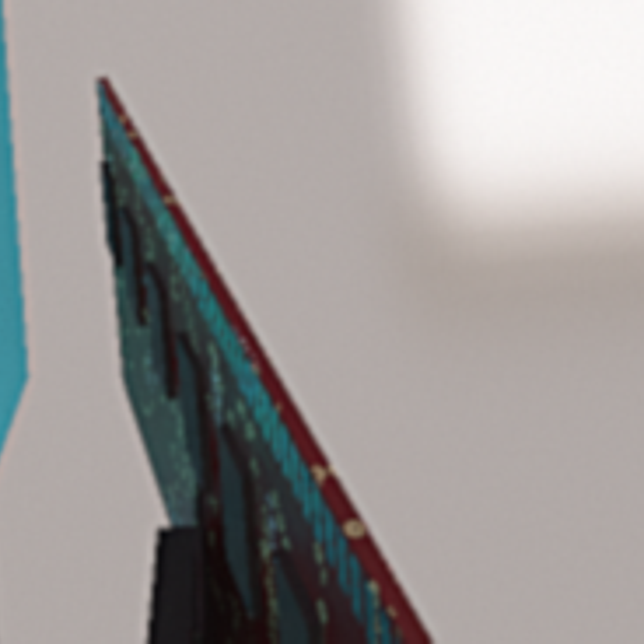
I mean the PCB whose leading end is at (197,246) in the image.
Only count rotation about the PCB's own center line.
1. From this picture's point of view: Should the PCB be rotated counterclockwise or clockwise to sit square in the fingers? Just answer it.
clockwise

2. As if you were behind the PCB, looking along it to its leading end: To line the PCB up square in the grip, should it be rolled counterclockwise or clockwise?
counterclockwise

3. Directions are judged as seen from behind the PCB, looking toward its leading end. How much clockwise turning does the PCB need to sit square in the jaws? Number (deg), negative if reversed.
-15

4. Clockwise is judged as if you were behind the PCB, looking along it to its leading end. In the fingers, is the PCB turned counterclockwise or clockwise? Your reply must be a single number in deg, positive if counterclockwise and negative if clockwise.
-15
